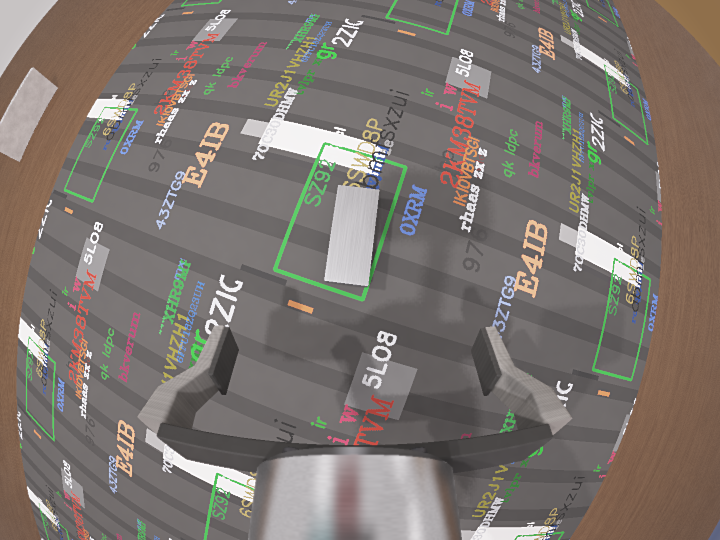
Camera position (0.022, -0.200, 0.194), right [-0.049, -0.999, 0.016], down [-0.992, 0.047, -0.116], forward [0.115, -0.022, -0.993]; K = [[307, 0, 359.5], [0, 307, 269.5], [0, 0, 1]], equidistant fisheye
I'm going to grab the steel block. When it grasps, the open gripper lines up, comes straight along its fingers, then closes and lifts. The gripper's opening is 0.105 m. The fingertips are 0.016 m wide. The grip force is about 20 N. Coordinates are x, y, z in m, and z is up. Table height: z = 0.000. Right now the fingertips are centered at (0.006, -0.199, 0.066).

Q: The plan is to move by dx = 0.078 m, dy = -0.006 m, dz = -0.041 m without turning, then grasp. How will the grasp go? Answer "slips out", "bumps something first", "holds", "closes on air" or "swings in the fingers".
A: closes on air

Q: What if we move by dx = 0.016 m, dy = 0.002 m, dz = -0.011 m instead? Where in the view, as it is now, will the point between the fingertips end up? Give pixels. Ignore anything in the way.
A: (347, 304)

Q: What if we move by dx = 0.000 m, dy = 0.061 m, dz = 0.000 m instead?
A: (217, 344)
